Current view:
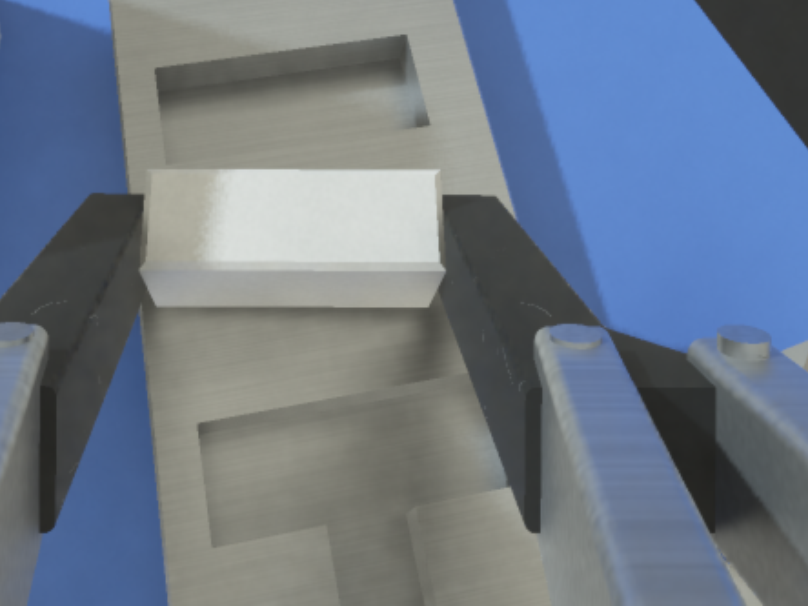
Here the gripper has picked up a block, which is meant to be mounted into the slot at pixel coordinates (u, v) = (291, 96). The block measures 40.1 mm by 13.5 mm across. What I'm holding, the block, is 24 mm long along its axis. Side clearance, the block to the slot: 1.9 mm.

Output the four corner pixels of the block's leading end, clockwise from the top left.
[168, 222], [417, 224], [421, 302], [163, 301]
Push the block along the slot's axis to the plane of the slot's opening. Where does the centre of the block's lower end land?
[291, 266]
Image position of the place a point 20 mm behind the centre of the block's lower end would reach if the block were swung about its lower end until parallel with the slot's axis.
[301, 217]
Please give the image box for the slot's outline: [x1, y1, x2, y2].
[154, 34, 430, 165]
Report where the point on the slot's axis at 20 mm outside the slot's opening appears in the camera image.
[299, 41]
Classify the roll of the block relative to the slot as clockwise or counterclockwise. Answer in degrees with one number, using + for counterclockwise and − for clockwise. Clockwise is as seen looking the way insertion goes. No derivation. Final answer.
-10
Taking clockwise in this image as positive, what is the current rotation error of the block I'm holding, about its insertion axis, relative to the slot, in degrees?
+10°
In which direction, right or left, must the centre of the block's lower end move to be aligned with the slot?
left
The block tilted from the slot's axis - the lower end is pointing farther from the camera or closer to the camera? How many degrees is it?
farther, 4 degrees
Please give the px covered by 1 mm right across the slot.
6.0
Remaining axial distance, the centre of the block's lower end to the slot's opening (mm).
2 mm
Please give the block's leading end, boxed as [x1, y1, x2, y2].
[163, 222, 421, 302]
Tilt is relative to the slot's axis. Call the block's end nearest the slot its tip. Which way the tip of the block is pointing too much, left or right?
It points too much to the right.
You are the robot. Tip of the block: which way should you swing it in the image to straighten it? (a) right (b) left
b
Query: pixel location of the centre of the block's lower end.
[292, 261]
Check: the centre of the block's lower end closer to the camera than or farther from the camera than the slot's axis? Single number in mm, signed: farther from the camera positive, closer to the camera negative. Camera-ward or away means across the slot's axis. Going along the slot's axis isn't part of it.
-28
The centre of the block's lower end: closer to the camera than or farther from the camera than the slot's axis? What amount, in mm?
closer, 28 mm
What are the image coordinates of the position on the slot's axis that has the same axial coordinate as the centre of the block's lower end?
[292, 90]
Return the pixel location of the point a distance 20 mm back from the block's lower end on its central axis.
[293, 225]
